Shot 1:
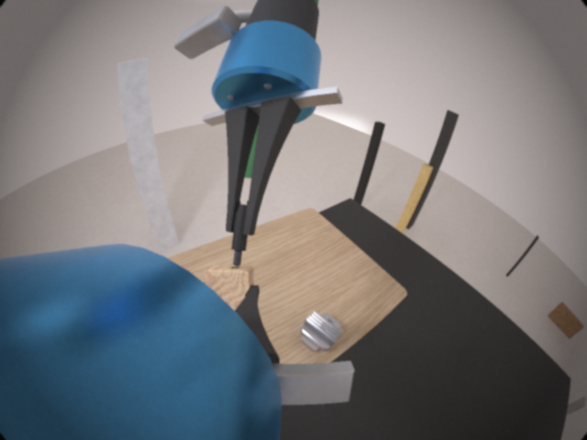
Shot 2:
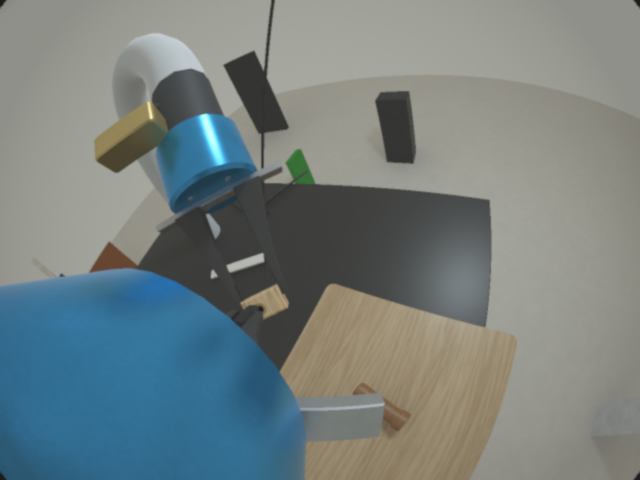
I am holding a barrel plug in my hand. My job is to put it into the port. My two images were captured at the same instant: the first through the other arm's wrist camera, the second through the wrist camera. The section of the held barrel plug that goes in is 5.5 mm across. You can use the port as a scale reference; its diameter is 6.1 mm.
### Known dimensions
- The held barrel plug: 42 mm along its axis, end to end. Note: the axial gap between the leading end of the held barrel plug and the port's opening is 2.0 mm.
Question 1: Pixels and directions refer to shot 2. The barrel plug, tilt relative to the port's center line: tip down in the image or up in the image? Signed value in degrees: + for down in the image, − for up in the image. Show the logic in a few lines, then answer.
Tip at (255,307)
30 mm back along its center line: (244,320)
If it were straight, that would be at (248,315)
The difference has a component of 5.1 px down in the image
At about 1.55 px/mm, that's 5.1 / 1.55 = 3.3 mm
Its rear end leans asin(3.3 / 30) = 6° that way, so its tip points up in the image
=> -6
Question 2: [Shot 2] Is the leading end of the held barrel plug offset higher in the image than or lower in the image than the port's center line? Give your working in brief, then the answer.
Tip at (255,307), port at (260,309)
Gap along the axis ≈ 2.0 mm
Pushed straight in, it lands at (256,307)
Its miss has a component of 2.2 px up in the image
Scale that way ≈ 1.3 px/mm
Offset = 2.2 / 1.3 = 1.7 mm
=> Higher
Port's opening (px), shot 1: (235,267)
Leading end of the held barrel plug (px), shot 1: (236,265)
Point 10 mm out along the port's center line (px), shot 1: (234,253)
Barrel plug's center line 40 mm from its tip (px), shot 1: (244,208)
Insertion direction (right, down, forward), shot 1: [0.00, 1.00, -0.02]
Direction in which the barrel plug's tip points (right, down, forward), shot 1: [-0.13, 0.99, -0.07]
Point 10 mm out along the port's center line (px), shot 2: (258,312)
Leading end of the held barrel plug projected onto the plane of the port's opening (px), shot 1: (236,268)
